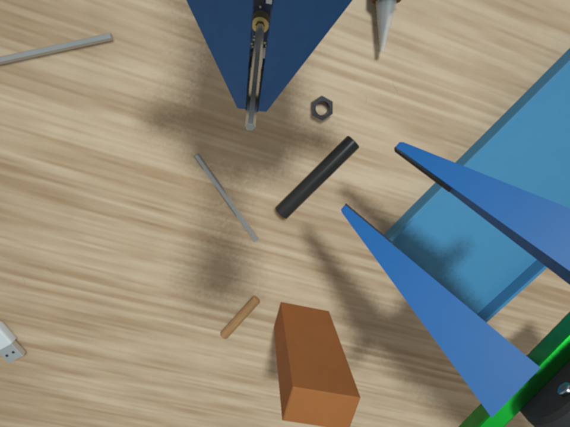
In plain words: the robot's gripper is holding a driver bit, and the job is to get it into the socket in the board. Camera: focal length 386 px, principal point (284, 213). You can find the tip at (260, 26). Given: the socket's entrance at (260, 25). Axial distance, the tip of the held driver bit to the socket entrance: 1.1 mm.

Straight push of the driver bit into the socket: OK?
Yes. It's lined up and straight, so slide it straight in.
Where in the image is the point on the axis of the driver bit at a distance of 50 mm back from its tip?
(253, 94)
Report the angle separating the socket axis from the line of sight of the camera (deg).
32°
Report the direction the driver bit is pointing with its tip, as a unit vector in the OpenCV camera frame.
[0.02, -0.84, 0.54]
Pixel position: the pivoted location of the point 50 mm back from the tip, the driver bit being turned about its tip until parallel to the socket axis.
(253, 94)
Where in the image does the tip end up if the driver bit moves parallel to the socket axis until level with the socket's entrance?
(260, 25)
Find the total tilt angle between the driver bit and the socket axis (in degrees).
0°
